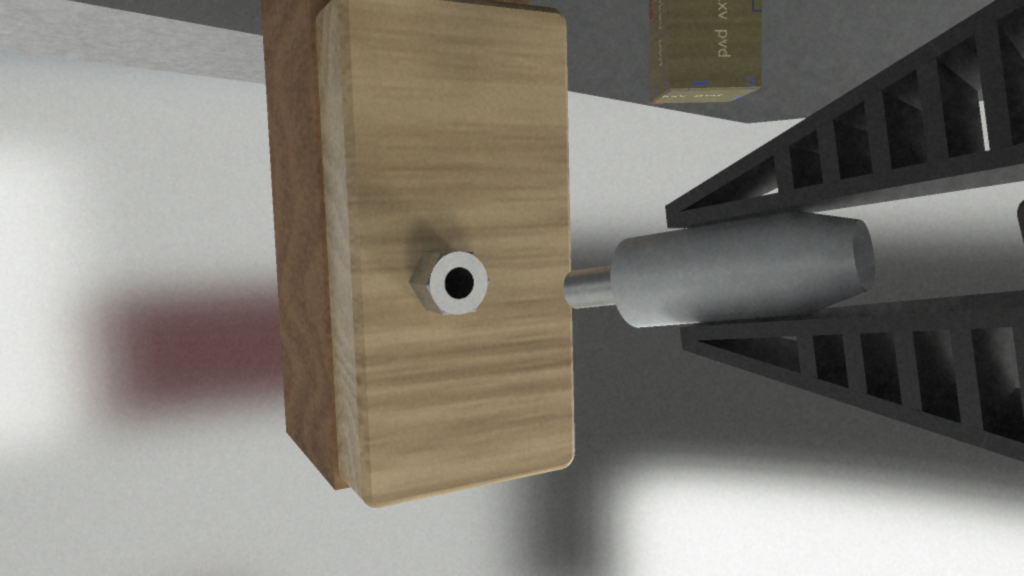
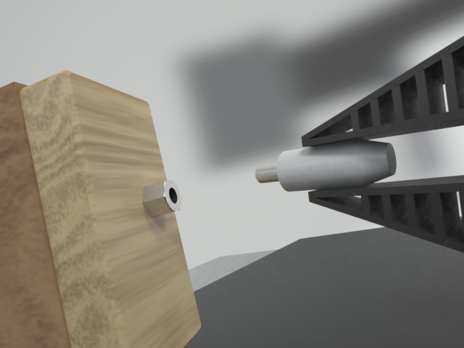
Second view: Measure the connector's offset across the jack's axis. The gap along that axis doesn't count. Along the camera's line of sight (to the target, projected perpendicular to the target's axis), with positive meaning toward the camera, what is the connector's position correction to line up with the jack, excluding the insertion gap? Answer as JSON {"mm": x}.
{"mm": -3.2}

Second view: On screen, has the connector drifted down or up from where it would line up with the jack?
Down

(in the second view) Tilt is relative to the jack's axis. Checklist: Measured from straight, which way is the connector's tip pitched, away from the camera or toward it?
The tip is pitched 23° away from the camera.

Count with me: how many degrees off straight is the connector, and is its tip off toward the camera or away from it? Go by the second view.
23 degrees, away from the camera.

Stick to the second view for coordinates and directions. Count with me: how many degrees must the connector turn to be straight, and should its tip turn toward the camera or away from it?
23 degrees, toward the camera.

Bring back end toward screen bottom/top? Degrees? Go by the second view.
Toward screen top, 7°
